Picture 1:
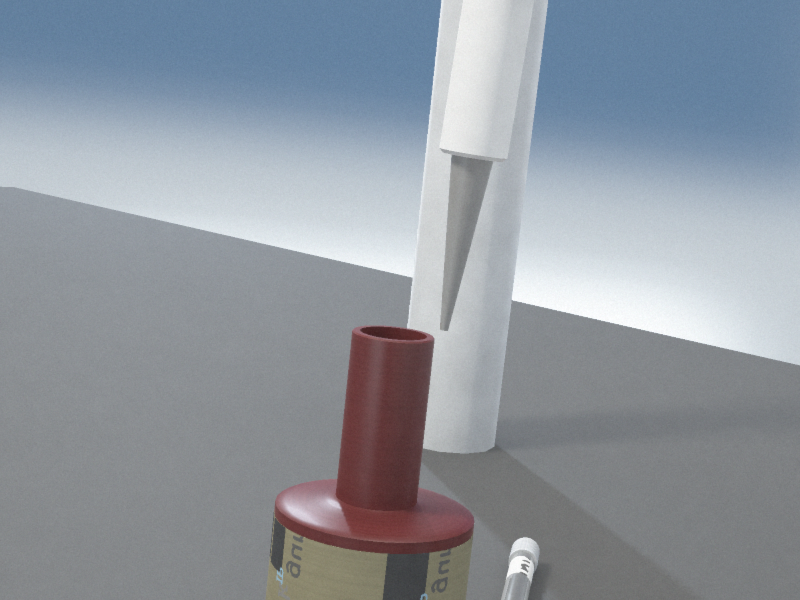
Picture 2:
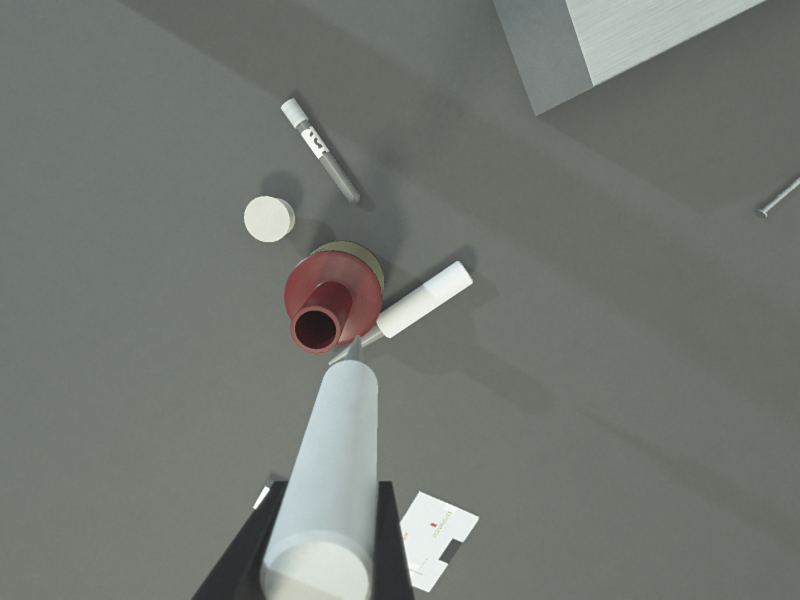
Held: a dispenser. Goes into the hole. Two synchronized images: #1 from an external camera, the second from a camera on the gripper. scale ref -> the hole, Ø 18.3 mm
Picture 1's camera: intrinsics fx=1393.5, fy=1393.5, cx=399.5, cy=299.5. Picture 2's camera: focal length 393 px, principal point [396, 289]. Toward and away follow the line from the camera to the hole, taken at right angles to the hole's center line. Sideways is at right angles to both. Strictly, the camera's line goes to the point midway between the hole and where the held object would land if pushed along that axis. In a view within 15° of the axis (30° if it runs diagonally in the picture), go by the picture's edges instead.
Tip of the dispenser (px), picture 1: [443, 330]
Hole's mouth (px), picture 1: [393, 333]
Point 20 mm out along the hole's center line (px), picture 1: [401, 260]
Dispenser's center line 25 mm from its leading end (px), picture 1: [459, 235]
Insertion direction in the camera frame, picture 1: [-0.10, 0.98, 0.15]
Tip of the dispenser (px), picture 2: [358, 337]
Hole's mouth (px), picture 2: [315, 330]
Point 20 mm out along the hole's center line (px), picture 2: [305, 347]
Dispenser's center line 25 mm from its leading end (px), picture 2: [354, 359]
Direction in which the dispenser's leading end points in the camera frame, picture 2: [-0.04, -0.21, 0.98]
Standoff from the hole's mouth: 0.0048 m
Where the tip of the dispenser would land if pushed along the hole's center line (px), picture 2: [359, 333]
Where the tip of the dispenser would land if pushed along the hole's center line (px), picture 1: [441, 348]

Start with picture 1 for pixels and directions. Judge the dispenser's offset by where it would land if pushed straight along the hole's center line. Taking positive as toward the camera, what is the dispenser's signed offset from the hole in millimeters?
+14.1 mm

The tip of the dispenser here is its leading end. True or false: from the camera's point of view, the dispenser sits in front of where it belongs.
True

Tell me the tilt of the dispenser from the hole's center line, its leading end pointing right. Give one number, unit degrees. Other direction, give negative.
-3

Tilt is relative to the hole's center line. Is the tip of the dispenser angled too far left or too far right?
Too far left
